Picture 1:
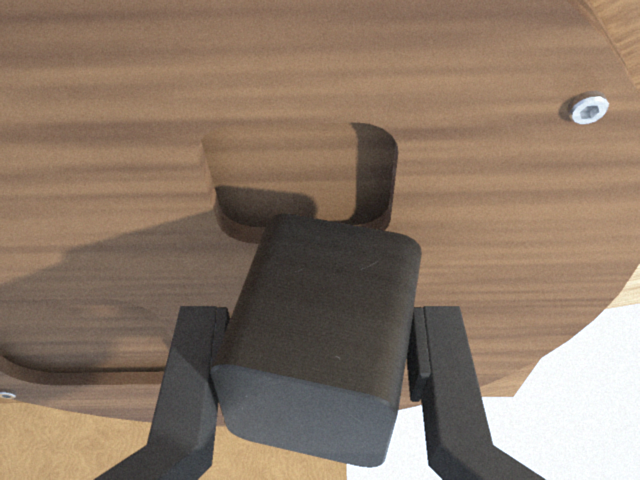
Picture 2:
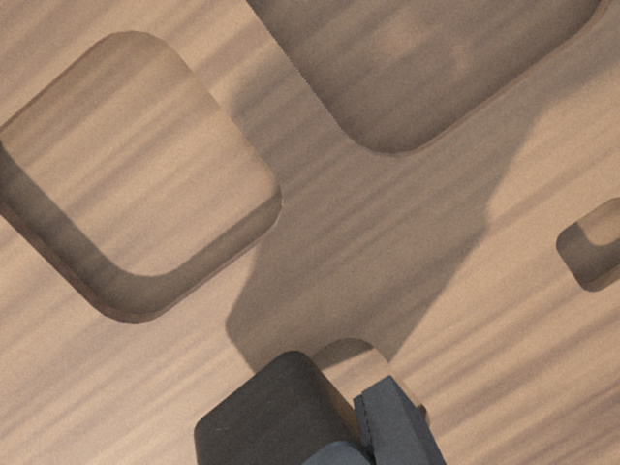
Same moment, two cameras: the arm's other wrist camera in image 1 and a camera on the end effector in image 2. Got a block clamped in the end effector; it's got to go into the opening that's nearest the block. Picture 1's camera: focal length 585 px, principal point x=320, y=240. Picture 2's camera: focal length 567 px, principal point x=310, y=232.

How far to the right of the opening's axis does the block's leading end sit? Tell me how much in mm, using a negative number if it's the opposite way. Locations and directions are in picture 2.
-14.6
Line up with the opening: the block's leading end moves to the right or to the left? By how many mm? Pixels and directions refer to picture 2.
Right, 14.6 mm
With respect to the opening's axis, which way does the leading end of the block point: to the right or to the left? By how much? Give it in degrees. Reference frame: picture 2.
Left, 14°
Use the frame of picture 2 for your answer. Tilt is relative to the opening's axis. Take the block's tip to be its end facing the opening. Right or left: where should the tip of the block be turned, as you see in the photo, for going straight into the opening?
right
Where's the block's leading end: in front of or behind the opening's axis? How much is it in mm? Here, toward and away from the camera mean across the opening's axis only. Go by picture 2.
In front, 6.7 mm
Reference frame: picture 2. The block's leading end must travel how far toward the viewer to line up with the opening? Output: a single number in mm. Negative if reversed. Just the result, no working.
-6.7
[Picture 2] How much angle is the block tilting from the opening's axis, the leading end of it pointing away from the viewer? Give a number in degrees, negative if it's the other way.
2
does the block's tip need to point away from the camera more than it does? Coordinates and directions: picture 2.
no
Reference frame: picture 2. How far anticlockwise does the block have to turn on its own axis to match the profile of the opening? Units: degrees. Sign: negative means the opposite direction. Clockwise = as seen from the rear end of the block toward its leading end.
2
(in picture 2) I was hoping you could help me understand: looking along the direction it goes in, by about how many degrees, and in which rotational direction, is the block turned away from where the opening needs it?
2° clockwise
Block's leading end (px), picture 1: x=341, y=270
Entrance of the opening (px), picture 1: x=301, y=191
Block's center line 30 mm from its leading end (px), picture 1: x=308, y=396
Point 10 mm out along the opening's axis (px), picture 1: x=300, y=230
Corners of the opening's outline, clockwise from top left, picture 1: x=188, y=126, x=402, y=121, x=388, y=241, x=224, y=244
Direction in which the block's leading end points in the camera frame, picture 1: [0.22, -0.75, 0.63]
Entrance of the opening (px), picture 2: x=339, y=419
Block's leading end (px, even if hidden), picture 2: x=281, y=428
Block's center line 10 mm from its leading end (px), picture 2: x=291, y=455
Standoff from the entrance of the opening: 11.2 mm
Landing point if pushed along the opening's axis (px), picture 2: x=282, y=400
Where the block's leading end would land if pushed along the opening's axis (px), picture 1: x=340, y=228
